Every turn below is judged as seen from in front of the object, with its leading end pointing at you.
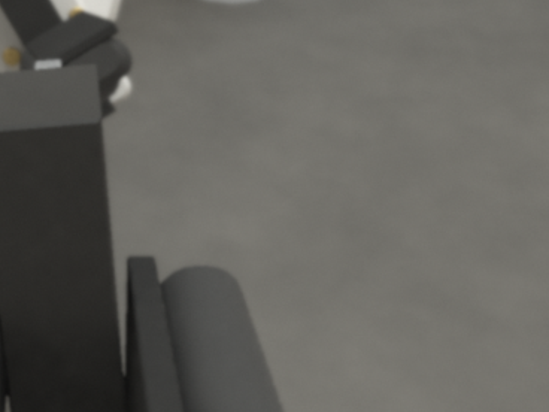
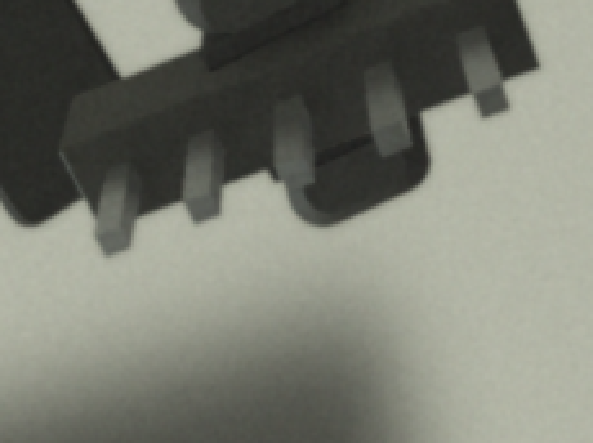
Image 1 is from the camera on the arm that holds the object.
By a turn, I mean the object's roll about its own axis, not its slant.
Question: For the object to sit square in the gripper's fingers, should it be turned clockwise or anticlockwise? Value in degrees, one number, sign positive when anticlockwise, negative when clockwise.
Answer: 5
